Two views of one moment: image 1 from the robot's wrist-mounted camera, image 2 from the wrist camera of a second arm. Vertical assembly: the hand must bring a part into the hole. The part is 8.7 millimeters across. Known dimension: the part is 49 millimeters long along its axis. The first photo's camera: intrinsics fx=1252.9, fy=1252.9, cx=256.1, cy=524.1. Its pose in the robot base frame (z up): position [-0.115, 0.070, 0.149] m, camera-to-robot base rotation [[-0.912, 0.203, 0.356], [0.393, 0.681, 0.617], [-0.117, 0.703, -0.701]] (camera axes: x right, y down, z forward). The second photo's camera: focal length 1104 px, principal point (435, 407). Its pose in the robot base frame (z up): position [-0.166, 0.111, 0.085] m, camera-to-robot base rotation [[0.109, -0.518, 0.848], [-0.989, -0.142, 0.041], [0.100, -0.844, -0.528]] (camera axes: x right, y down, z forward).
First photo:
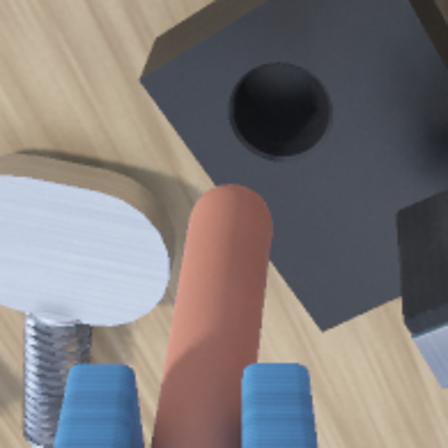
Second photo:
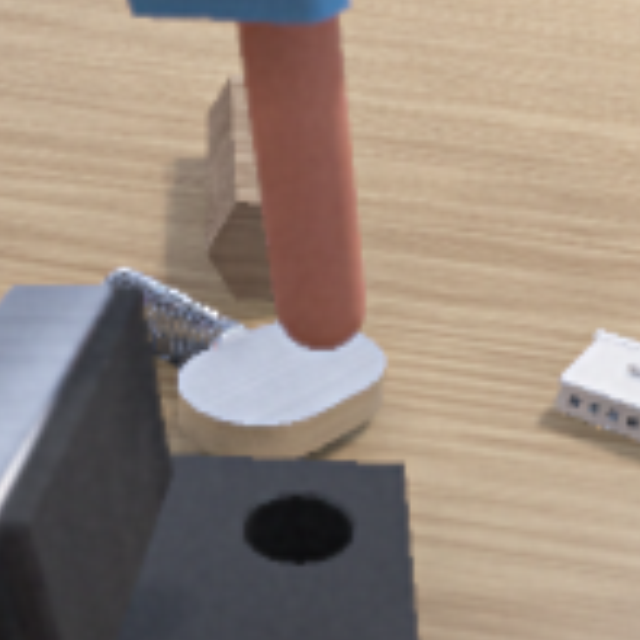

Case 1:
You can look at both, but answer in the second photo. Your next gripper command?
Swing the part's rear end 9° right and 4° toward the camera, pivoting on its leading end. Move the part 2 mm left and 2 mm toward the camera. Then push it straight in.
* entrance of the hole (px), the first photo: (280, 113)
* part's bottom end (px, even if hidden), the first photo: (234, 200)
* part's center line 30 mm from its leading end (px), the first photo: (203, 416)
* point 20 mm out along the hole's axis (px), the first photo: (261, 203)
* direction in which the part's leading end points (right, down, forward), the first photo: [0.08, -0.81, 0.58]
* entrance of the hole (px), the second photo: (298, 525)
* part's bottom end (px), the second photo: (325, 346)
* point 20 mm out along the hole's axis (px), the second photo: (305, 359)
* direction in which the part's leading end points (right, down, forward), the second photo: [0.06, 0.87, 0.49]
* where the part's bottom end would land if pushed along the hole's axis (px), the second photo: (316, 514)
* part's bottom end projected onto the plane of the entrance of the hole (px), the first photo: (257, 109)
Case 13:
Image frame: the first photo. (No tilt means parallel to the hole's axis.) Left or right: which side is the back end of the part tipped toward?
Right
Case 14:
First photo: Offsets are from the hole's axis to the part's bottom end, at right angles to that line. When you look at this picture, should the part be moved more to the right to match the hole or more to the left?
right
